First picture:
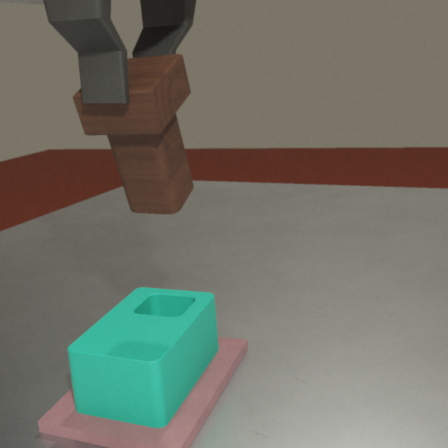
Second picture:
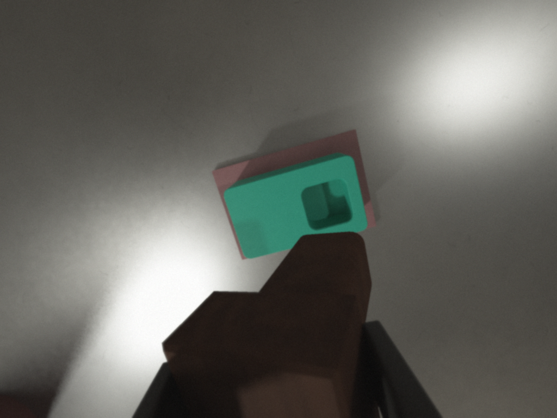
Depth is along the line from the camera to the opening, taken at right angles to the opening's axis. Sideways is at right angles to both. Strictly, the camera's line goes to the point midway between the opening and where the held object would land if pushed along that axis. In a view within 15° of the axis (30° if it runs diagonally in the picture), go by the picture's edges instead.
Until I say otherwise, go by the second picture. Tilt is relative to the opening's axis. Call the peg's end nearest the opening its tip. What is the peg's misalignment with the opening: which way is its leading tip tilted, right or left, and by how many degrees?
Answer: Right, 21 degrees
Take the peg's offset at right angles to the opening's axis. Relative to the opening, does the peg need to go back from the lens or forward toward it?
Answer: Forward toward the lens, 6.6 mm.
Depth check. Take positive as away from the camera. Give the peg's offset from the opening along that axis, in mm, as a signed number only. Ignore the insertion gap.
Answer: +6.6
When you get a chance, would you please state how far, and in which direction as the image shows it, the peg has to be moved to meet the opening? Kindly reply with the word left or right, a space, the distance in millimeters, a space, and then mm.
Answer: right 8.5 mm
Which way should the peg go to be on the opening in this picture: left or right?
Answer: right
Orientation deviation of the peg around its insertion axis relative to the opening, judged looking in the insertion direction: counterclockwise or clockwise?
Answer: clockwise
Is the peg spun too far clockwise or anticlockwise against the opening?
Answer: clockwise
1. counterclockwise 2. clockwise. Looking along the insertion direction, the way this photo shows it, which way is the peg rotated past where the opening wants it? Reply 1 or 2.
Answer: 2
